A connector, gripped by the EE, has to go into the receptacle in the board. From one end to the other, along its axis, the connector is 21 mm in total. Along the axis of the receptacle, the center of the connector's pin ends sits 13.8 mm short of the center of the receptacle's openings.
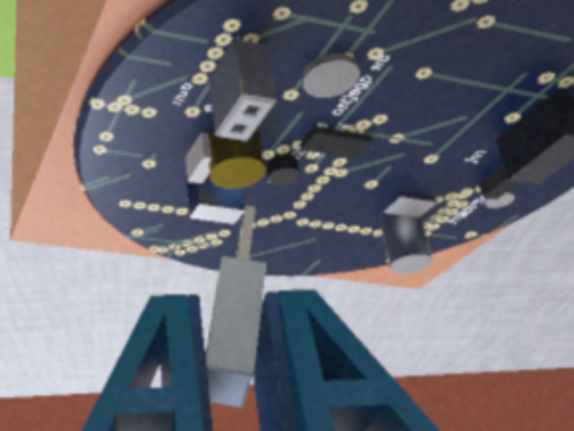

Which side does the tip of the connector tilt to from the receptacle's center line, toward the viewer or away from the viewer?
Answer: Away

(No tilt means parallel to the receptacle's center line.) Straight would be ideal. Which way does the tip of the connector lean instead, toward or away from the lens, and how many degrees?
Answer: Away from the lens, 7°

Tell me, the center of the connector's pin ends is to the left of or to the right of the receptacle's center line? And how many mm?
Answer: 1.2 mm left

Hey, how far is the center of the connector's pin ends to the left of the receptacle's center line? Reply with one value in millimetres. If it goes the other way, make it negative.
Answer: 1.2

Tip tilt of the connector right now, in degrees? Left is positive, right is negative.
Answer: -12°

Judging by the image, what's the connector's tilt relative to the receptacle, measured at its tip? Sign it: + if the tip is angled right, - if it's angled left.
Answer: 12°

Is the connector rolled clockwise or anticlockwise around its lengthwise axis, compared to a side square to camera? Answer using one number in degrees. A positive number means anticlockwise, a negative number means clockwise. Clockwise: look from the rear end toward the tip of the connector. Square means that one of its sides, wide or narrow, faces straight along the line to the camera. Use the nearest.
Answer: -3

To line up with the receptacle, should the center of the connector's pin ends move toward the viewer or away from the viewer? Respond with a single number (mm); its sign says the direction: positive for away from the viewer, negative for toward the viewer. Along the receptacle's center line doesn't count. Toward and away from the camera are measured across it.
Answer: 0.6

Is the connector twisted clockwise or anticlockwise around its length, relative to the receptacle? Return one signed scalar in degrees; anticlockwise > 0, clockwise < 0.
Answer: 18

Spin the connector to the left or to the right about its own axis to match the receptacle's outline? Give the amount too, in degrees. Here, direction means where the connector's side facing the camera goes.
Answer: 18° right

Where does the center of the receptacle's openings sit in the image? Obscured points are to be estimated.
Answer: (245, 120)

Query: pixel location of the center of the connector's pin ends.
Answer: (248, 218)

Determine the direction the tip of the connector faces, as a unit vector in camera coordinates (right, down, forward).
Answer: [0.22, -0.83, 0.52]

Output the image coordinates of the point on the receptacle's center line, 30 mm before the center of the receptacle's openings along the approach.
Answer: (279, 355)

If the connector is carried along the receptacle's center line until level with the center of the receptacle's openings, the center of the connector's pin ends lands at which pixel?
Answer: (234, 119)

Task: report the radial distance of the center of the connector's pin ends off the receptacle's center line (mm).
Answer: 1.4
